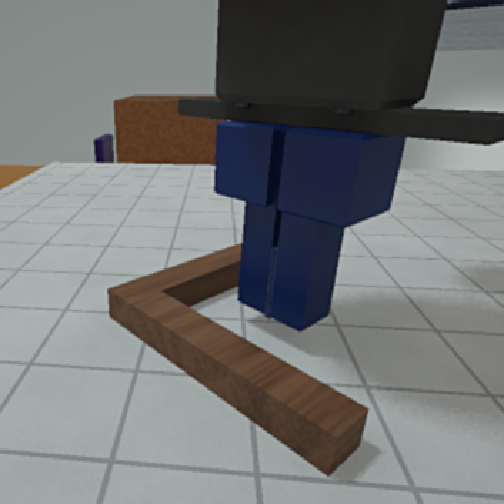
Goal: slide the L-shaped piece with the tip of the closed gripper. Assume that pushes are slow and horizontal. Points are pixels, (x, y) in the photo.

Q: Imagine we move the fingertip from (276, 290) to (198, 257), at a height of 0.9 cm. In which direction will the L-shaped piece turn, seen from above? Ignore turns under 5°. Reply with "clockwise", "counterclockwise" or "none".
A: counterclockwise
